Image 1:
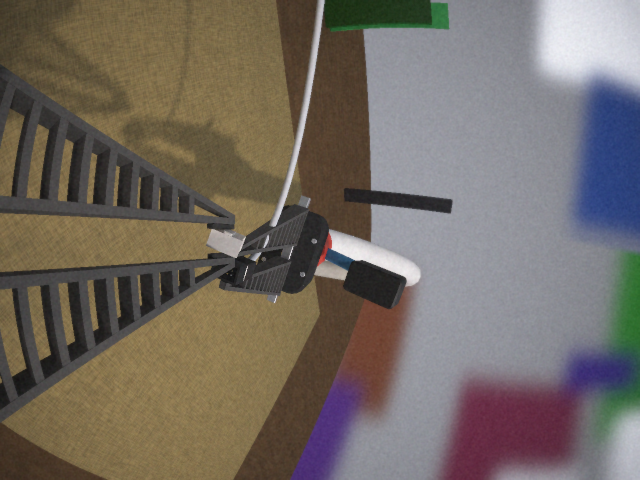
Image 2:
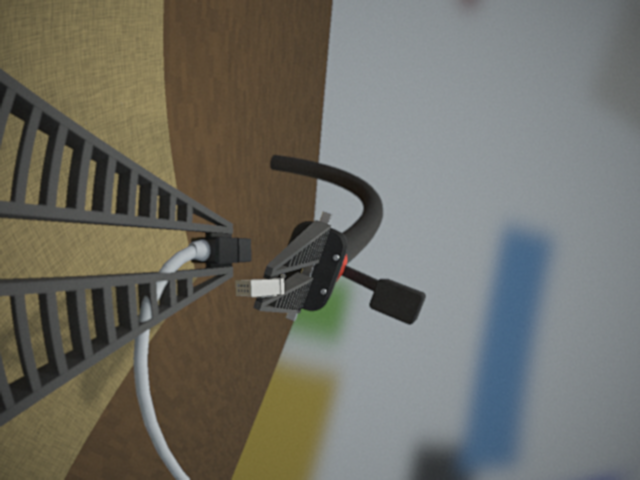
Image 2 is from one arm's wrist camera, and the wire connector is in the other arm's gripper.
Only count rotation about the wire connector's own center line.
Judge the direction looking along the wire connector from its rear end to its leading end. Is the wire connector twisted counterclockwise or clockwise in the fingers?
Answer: Clockwise
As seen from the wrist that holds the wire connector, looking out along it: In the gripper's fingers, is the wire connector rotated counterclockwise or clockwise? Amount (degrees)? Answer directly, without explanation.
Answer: Clockwise, 22°
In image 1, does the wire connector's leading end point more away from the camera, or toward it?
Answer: Away
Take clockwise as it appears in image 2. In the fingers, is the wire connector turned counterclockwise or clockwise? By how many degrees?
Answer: Counterclockwise, 22°
